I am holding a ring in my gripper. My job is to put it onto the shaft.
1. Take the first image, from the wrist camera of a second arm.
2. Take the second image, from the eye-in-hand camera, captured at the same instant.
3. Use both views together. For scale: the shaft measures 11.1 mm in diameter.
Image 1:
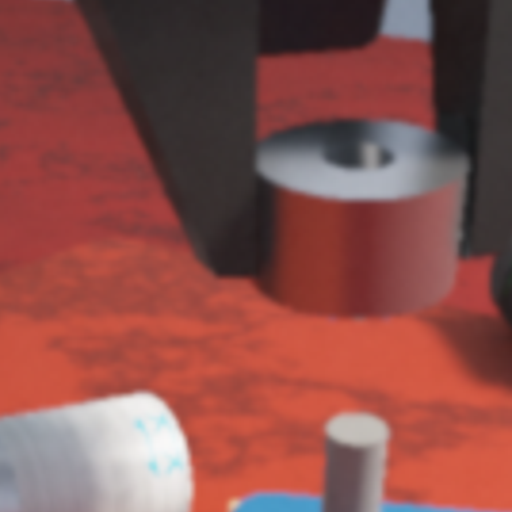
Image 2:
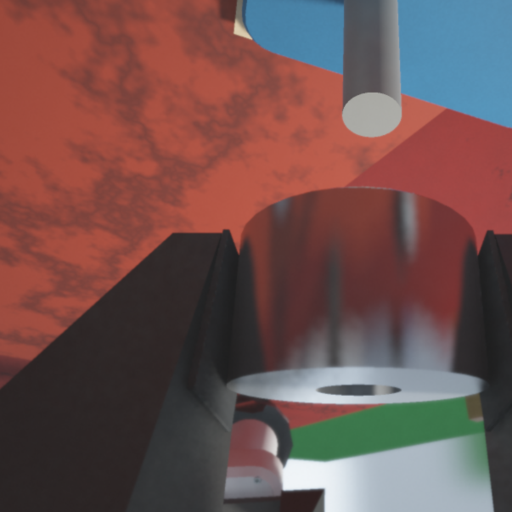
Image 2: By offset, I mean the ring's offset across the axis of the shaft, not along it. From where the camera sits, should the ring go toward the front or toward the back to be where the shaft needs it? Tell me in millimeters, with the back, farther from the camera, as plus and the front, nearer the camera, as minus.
+4 mm
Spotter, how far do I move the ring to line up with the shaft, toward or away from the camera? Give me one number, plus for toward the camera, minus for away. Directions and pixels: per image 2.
-4 mm
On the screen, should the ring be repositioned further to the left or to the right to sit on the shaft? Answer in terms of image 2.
It should be repositioned further to the right.
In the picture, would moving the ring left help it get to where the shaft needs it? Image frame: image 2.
No
